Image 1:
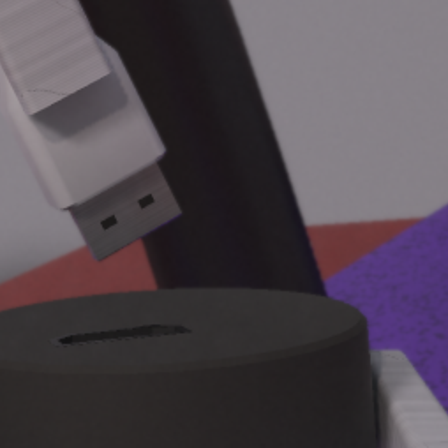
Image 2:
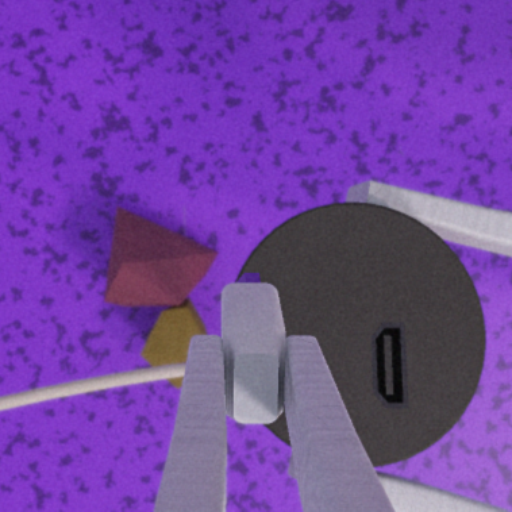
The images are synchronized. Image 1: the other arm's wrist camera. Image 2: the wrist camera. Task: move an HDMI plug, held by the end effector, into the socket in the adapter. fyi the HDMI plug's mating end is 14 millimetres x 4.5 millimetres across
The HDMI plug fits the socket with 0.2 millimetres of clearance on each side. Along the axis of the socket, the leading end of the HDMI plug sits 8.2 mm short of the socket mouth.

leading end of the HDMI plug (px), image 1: (136, 236)
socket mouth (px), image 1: (117, 334)
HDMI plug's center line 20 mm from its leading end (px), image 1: (74, 113)
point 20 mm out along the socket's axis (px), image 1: (107, 164)
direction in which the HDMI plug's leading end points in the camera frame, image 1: [0.45, 0.89, 0.09]
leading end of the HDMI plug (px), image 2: (246, 306)
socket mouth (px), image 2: (389, 364)
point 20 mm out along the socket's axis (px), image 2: (408, 371)
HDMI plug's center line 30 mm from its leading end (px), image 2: (255, 384)
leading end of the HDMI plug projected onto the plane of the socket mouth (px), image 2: (246, 306)
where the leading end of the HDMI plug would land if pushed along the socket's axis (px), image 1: (140, 293)
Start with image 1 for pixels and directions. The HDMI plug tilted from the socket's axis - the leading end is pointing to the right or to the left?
right
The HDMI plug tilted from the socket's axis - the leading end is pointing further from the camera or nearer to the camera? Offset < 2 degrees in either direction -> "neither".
further
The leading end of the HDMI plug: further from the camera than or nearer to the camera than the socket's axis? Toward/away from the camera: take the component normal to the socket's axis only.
further
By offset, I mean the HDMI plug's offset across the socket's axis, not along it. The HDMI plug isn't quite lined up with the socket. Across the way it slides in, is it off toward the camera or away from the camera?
away
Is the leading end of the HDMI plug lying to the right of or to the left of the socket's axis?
right
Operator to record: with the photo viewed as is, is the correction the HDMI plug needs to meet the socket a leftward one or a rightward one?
Leftward
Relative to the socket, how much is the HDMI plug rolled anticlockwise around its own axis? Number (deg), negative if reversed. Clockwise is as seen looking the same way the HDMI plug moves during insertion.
-1
